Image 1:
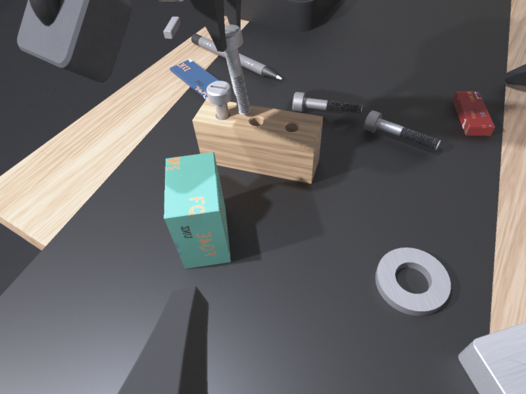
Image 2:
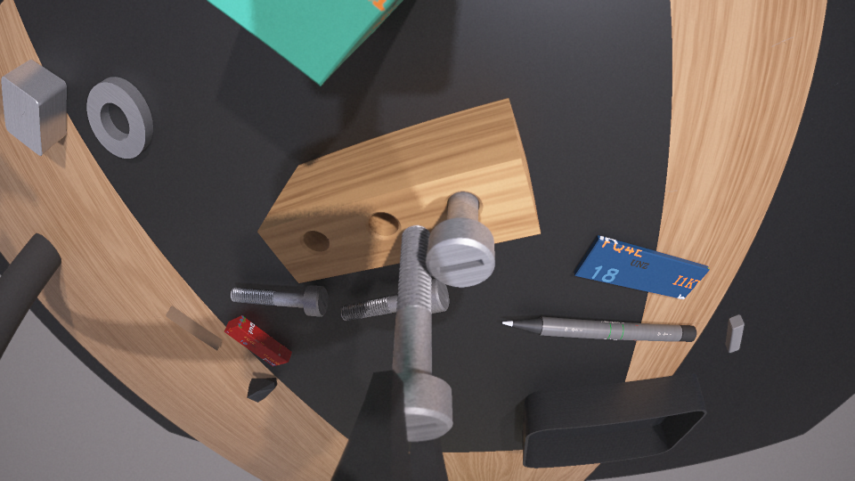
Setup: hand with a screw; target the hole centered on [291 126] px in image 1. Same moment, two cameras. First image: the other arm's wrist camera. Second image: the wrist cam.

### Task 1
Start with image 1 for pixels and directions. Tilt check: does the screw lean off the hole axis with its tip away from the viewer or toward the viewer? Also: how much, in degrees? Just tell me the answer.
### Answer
2 deg toward

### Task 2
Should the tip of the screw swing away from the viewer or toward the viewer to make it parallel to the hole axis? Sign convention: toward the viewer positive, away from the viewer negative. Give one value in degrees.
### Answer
-2

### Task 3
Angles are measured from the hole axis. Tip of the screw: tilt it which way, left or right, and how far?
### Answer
5° to the left

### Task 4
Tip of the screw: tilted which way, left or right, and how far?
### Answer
5° to the right

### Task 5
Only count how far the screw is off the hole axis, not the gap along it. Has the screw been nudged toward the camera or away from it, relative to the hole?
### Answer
Away from it
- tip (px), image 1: [244, 111]
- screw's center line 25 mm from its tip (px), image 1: [238, 84]
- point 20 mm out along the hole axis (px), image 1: [291, 105]
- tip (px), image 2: [416, 236]
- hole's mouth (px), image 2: [315, 243]
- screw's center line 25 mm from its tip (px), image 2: [414, 292]
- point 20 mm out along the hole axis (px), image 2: [298, 282]
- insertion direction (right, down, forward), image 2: [0.10, -0.67, 0.73]
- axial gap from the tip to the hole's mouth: 4.1 mm
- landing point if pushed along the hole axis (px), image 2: [418, 228]
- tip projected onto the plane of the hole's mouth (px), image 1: [244, 115]

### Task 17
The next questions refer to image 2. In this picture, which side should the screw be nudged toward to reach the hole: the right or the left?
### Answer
It should be nudged toward the left.

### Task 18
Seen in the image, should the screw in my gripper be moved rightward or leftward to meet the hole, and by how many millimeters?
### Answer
Leftward, 33.4 mm
